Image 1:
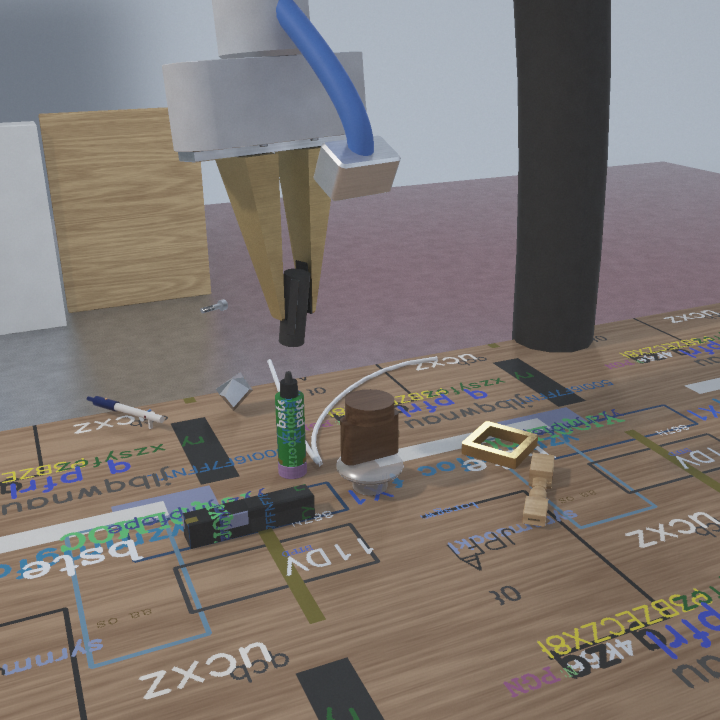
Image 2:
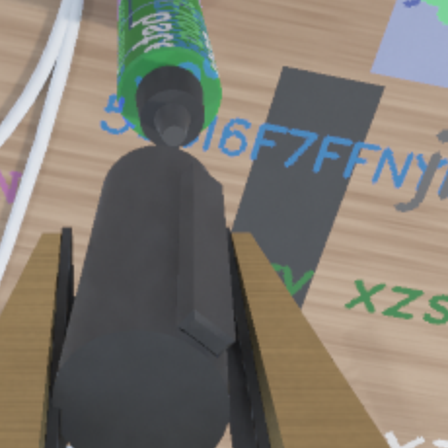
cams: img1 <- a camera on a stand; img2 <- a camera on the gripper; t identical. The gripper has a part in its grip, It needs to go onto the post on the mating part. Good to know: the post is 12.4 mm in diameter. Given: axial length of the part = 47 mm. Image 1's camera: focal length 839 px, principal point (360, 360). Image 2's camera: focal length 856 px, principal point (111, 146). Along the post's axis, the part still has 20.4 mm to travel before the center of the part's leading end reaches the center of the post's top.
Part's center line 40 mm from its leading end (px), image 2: (144, 362)
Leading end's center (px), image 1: (291, 342)
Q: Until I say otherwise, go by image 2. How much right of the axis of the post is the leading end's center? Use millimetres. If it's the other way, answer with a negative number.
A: -3
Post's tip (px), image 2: (174, 136)
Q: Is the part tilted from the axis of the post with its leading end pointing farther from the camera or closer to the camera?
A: Farther
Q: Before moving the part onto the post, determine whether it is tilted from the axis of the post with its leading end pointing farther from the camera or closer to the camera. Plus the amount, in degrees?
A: Farther, 6°
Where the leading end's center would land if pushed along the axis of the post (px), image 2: (154, 135)
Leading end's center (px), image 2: (158, 197)
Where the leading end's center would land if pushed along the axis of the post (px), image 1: (292, 371)
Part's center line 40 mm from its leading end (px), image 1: (296, 283)
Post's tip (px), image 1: (288, 372)
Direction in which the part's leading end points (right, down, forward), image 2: [0.09, -0.36, 0.93]
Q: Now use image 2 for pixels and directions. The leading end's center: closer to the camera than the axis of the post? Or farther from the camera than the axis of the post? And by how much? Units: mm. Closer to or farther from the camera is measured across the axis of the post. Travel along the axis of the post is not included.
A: 0 mm
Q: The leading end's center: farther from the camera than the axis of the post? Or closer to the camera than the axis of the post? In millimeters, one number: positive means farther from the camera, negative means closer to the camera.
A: 0
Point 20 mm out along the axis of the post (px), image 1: (287, 343)
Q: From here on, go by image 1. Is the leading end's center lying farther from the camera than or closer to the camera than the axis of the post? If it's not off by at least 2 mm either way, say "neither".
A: neither
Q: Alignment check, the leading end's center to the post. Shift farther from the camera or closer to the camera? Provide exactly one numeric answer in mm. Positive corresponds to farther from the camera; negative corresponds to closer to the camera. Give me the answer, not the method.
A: -2
